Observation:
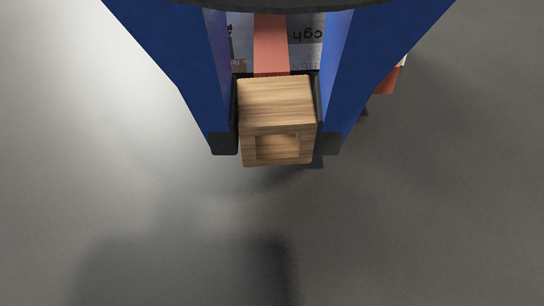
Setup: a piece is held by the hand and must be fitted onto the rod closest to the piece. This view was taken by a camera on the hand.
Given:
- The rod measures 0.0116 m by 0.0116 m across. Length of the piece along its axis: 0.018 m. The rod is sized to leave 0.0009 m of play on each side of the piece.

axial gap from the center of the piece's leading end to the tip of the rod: 4 mm
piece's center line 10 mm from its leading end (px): (275, 124)
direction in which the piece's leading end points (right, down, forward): [-0.08, -0.85, 0.52]

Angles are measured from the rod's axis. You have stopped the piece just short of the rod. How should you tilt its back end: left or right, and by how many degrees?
Left, 2.9°

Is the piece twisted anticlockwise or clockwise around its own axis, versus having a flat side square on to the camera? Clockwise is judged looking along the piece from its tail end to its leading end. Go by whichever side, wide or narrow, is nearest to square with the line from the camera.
clockwise
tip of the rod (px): (272, 86)

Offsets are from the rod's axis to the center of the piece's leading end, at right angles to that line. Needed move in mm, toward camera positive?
2 mm
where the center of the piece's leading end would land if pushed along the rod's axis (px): (272, 90)

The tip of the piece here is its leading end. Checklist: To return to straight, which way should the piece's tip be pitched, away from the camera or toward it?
The tip should be pitched 6.3° away from the camera.

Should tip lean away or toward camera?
away

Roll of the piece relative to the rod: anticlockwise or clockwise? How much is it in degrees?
1.7° clockwise

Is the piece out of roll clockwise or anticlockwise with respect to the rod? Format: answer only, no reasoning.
clockwise
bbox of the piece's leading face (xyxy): [236, 73, 309, 121]
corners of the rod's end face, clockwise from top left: (253, 73), (289, 71), (289, 97), (256, 99)
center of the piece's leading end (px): (272, 99)
